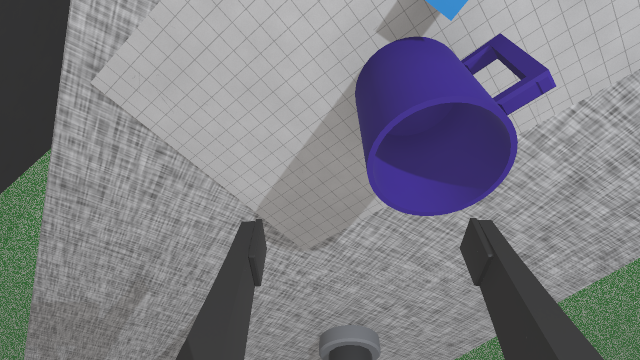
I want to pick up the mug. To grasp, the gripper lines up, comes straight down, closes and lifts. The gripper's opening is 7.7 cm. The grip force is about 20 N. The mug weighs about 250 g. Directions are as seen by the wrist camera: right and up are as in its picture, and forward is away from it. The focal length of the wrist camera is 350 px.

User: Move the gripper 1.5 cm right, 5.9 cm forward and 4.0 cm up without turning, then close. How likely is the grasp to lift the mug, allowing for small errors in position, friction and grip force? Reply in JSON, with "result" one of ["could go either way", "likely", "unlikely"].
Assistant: {"result": "could go either way"}
